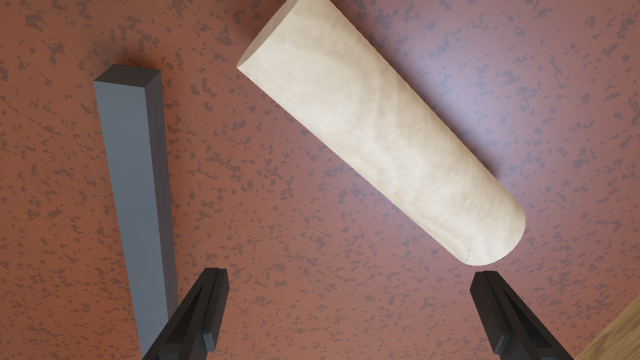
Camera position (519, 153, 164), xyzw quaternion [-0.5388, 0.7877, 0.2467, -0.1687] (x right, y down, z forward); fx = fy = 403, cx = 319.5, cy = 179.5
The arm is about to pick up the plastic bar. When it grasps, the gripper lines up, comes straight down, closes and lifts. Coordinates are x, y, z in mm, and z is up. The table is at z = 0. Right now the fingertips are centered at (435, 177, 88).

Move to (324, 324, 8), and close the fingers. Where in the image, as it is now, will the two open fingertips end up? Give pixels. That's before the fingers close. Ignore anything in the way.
(135, 347) and (238, 348)

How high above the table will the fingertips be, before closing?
8 mm

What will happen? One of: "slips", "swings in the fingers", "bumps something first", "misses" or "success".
success
